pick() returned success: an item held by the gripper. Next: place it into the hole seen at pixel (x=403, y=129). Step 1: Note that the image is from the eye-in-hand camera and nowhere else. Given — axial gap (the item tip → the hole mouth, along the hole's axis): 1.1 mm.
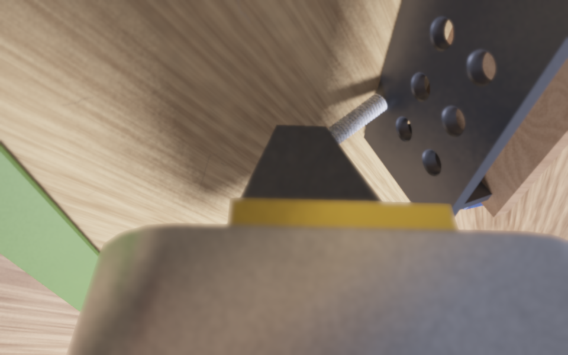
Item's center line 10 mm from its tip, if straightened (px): (350, 109)
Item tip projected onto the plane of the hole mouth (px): (383, 101)
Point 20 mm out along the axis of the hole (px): (341, 146)
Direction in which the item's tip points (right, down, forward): [0.78, -0.58, 0.22]
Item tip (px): (380, 101)
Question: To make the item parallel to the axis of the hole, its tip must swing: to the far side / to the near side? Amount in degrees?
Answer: 0 degrees
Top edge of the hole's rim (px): (401, 117)
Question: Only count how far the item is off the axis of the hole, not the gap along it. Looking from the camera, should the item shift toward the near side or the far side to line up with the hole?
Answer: Near side
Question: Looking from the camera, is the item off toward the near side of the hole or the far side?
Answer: Far side
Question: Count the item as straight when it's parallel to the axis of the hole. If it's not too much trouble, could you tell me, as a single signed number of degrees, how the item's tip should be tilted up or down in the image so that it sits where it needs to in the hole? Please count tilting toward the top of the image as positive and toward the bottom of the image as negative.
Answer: -20°
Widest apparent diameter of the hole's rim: 23 px
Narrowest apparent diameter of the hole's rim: 14 px
